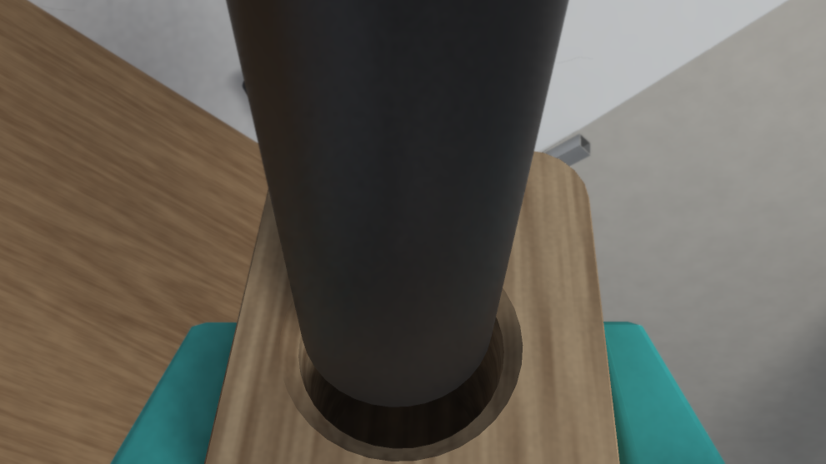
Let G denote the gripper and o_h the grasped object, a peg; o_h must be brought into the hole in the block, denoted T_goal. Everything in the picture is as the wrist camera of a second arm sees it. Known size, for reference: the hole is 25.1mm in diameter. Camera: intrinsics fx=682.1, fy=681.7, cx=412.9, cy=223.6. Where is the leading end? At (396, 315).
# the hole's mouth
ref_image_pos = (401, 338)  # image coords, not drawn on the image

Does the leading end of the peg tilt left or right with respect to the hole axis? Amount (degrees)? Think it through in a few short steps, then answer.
Leading end at (396, 315)
30 mm back along its center line: (397, 124)
If it were straight, that would be at (389, 135)
The difference has a component of 8.1 px right
At about 12.68 px/mm, that's 8.1 / 12.68 = 0.6 mm
Its tail end leans asin(0.6 / 30) = 1° that way, so its leading end points left
Final answer: left, 1°

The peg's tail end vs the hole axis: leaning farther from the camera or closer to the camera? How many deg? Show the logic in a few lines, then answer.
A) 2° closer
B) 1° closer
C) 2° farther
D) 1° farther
If it were straight, the peg would be seen about 28° from end-on
It's seen about 30° from end-on
Its tail end leans 30 - 28 = 2° farther from the camera, so its leading end points closer to the camera
Final answer: C
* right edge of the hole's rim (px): (504, 334)
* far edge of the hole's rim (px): (398, 251)
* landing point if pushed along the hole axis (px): (397, 336)
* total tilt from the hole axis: 3°
